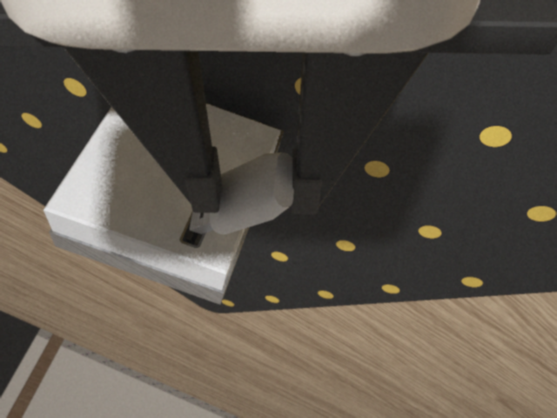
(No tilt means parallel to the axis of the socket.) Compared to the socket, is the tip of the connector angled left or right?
Left.

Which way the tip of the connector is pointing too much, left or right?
It points too much to the left.

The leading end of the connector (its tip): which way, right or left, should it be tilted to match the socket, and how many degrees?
Right, 32°

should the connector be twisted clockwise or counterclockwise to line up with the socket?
clockwise

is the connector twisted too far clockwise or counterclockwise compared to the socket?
counterclockwise

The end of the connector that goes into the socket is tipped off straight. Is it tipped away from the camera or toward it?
away

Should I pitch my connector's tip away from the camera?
No.

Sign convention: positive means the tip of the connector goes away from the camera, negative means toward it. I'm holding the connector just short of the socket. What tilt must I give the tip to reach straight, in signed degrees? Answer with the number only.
-10
